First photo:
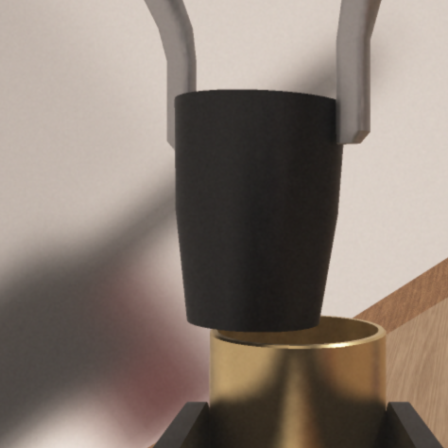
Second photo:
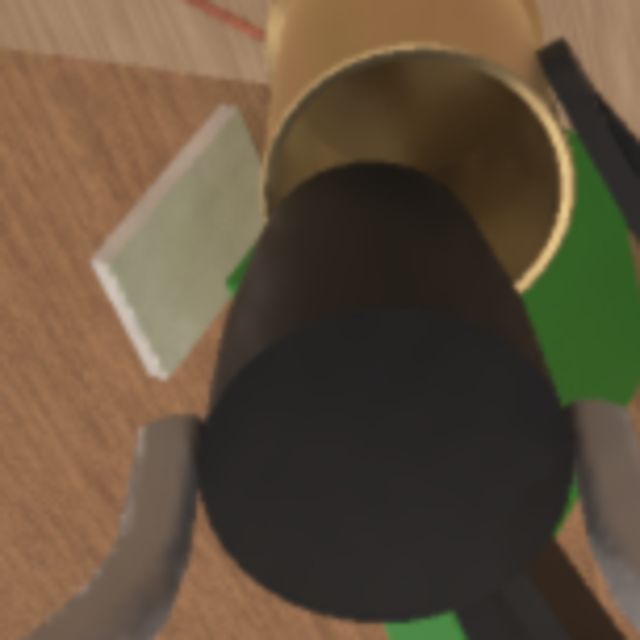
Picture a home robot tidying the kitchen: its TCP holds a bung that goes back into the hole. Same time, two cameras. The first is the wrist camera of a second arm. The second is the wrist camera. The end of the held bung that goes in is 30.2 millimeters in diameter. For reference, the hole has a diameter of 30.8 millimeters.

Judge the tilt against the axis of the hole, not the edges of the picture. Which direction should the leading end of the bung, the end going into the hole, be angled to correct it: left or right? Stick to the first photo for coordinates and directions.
right
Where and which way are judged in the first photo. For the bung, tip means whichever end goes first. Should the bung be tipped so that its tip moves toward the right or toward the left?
Its tip should move toward the right.
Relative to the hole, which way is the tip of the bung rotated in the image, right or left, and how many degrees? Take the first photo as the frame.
Left, 2 degrees
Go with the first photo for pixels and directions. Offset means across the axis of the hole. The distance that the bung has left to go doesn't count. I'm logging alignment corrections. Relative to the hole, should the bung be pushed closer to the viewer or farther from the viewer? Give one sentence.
It should be pushed farther from the viewer.
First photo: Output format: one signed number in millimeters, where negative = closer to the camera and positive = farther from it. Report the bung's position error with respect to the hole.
-3.6
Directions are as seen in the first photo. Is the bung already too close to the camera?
Yes
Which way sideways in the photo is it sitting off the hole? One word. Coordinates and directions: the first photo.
left
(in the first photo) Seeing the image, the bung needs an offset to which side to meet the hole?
The right
